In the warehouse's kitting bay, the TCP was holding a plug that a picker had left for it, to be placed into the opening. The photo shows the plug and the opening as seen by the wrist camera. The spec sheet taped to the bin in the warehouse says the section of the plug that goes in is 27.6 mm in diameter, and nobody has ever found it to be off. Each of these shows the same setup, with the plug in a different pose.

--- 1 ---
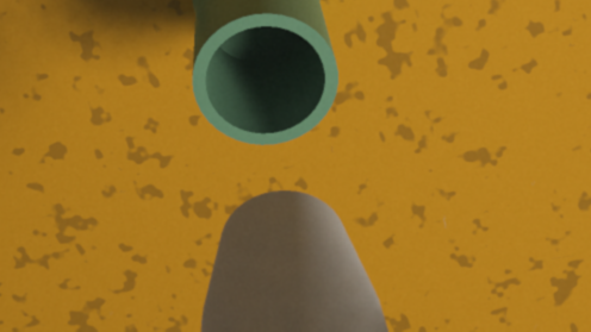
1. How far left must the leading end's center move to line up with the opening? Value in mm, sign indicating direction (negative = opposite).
0.0
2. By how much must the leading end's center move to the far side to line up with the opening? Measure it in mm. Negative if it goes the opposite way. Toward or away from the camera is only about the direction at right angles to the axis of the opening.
0.0
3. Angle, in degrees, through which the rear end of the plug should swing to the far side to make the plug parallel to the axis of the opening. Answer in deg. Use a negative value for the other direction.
0
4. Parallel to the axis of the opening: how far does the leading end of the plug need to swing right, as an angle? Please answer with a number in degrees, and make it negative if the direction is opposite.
0
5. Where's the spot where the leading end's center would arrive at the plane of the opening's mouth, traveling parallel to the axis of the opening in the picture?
(265, 81)

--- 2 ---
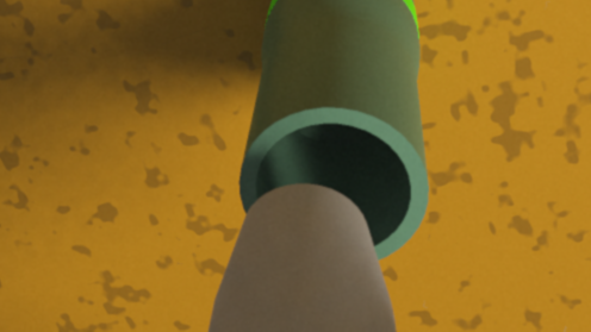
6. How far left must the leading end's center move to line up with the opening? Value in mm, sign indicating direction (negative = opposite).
-4.2
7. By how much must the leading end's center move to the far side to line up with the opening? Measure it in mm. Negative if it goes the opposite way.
-2.2
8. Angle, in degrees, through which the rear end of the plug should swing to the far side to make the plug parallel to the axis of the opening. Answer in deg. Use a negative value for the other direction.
-2
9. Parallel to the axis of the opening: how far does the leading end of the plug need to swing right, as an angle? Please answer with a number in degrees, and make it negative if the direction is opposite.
2
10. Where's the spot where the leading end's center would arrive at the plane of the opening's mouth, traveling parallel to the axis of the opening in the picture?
(308, 198)

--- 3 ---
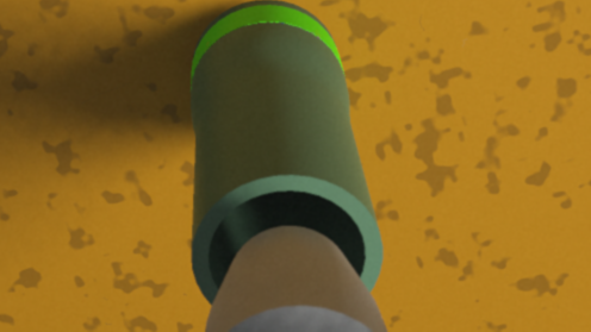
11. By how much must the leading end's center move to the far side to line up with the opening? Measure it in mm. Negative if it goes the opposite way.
-2.5
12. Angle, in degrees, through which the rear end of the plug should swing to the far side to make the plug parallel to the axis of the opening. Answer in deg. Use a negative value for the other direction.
15
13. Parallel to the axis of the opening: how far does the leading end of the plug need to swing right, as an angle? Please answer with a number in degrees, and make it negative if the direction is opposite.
-1
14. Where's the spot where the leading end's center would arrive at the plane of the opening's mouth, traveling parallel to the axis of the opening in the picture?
(288, 269)

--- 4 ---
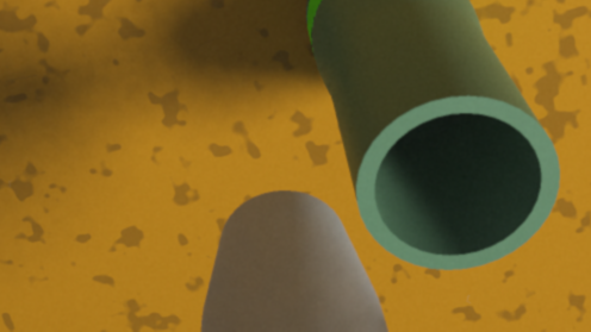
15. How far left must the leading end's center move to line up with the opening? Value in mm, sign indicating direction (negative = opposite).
-31.1
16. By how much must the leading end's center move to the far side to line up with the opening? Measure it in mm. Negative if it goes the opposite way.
-3.3
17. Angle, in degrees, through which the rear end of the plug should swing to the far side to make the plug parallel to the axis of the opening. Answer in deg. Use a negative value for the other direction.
0
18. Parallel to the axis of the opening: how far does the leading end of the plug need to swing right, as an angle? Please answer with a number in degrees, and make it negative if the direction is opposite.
0
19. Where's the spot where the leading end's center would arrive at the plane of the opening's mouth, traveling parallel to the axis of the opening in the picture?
(282, 243)

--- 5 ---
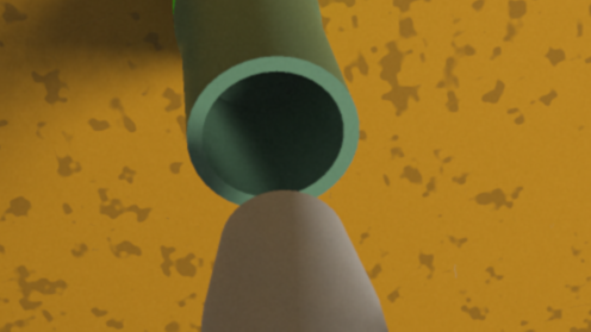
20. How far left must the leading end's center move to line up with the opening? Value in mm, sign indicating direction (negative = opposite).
-2.4
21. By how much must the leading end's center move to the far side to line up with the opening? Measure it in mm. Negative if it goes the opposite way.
-6.1
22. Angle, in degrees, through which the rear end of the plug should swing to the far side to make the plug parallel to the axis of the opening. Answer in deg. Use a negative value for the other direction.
0
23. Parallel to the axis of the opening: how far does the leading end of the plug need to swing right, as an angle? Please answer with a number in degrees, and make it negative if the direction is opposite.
-3
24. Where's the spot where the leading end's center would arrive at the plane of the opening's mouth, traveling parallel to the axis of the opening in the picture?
(266, 164)
